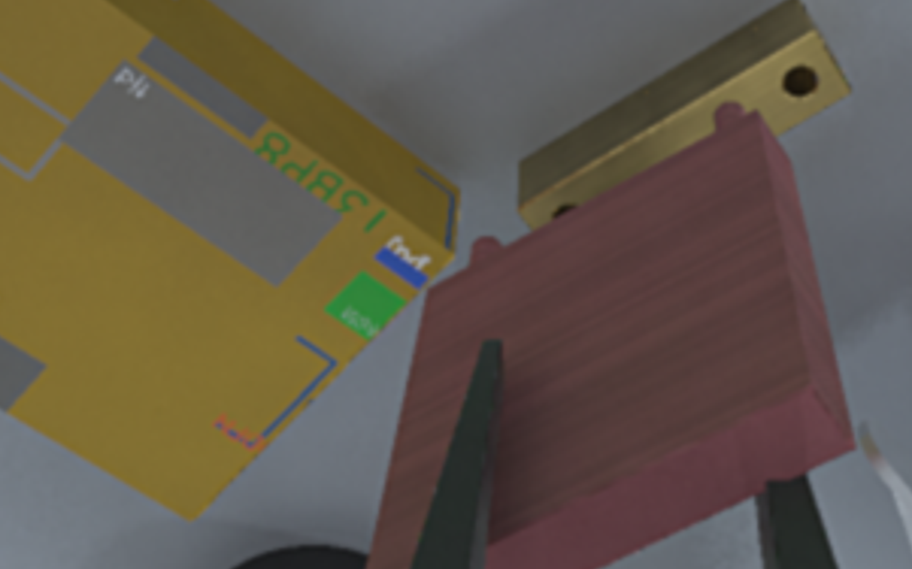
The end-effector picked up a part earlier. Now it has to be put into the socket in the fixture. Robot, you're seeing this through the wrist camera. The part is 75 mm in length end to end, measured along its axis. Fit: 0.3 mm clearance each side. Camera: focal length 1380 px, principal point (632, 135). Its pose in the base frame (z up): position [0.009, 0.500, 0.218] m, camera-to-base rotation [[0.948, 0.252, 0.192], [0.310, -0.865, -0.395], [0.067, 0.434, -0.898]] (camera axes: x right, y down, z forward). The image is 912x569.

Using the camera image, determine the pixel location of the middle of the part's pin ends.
(605, 181)
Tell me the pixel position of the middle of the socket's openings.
(682, 152)
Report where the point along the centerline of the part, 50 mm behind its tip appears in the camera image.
(602, 383)
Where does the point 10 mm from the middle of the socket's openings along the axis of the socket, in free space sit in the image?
(689, 180)
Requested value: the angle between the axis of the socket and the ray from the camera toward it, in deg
27°
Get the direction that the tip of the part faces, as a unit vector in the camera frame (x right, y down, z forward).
[-0.01, -0.47, 0.88]
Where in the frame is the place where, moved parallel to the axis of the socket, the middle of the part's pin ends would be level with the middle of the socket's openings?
(602, 148)
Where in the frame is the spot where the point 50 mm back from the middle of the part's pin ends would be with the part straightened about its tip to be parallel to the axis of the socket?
(625, 371)
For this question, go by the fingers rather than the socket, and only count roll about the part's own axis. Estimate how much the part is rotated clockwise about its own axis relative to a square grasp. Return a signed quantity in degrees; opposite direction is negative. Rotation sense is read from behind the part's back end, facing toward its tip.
-32
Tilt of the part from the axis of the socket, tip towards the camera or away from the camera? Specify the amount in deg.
towards, 1°
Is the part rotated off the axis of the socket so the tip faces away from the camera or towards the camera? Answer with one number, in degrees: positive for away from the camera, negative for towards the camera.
-1
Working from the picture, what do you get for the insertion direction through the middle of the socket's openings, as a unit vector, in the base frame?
[0.00, 0.00, -1.00]
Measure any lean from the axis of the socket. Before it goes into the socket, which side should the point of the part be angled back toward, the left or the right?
It should be angled back toward the left.
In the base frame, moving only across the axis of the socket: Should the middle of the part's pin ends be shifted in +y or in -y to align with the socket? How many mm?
+y, 3 mm
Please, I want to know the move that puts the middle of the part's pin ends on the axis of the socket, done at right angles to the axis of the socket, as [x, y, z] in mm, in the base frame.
[12.9, 2.9, 0.0]
